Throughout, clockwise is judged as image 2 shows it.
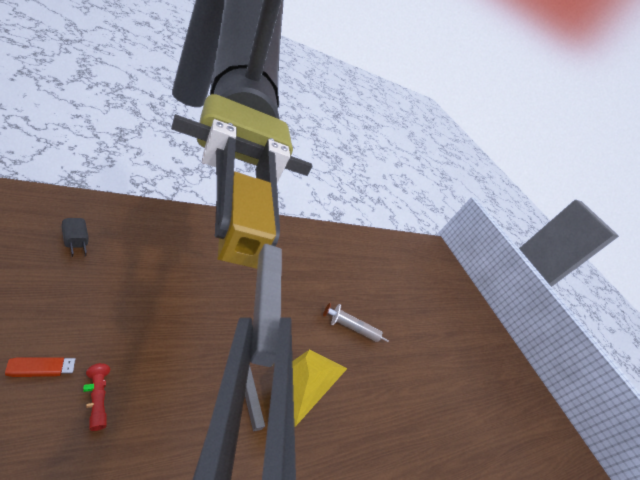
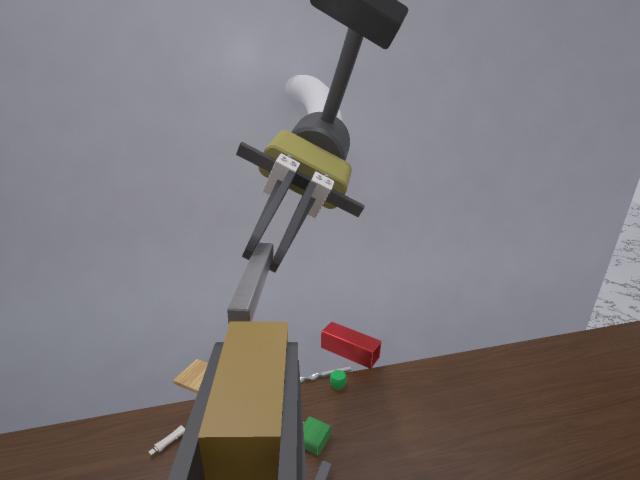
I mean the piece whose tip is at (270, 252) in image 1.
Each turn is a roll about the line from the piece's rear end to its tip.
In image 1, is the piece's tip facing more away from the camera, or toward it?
away

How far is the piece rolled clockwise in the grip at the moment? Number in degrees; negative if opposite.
-25.5

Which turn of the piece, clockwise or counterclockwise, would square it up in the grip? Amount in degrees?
clockwise, 25.5°
